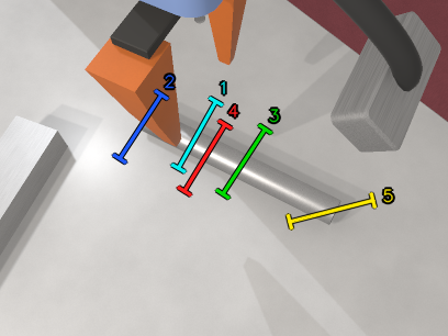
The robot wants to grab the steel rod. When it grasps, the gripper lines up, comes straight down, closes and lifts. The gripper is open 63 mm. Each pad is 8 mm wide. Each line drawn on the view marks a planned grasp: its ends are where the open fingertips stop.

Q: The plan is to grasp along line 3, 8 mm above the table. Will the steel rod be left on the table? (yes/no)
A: no
